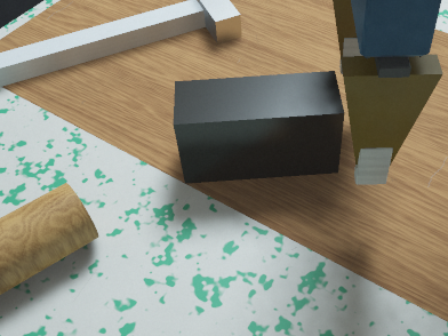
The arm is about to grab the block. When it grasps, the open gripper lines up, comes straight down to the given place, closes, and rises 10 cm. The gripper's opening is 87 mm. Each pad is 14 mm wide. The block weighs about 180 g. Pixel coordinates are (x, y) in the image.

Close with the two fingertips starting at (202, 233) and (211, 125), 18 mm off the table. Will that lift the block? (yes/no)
no
